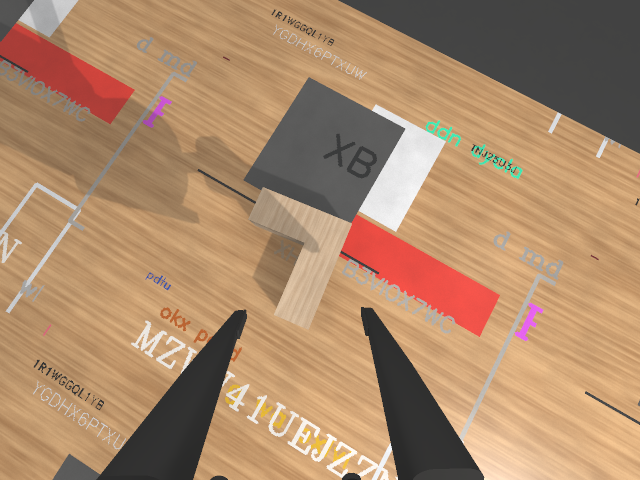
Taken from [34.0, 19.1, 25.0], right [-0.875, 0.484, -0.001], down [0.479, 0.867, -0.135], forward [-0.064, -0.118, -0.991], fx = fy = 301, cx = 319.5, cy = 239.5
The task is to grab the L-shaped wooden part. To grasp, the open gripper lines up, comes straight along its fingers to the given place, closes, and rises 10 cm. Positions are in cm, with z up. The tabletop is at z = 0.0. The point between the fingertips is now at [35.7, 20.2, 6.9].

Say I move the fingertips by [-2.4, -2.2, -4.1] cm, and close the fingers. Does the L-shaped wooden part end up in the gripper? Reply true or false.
false

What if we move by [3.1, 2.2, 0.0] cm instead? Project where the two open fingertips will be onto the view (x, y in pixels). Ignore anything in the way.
[216, 374] and [333, 372]

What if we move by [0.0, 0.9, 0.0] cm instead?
[253, 327] and [368, 324]
